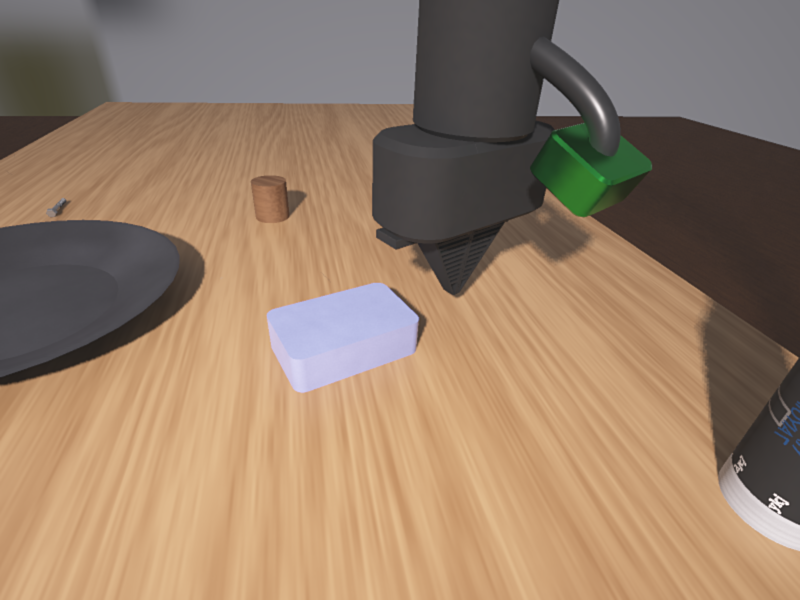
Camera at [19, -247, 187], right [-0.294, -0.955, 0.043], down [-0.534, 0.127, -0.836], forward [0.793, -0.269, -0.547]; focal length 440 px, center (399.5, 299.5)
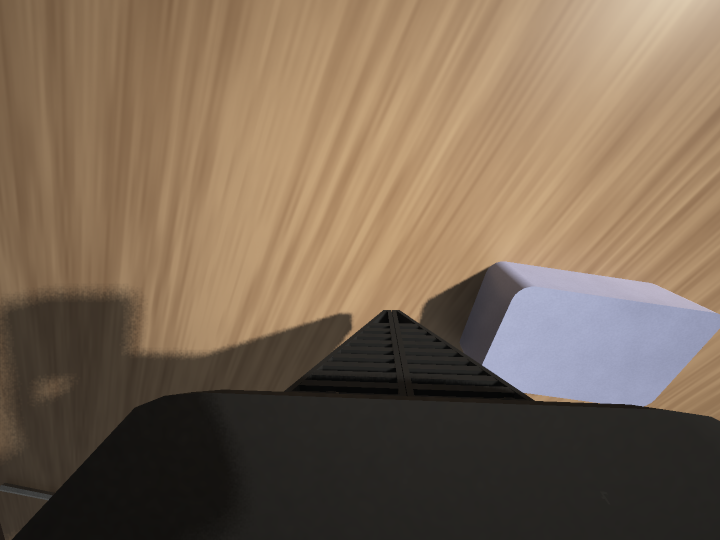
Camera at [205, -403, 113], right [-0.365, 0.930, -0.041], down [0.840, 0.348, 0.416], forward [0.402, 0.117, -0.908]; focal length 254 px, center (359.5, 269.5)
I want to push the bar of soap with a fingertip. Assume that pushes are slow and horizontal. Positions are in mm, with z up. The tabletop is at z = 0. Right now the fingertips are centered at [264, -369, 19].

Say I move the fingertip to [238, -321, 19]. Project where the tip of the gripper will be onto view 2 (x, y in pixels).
[519, 310]

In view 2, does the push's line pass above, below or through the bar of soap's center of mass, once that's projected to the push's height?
Above it

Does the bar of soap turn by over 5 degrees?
Yes
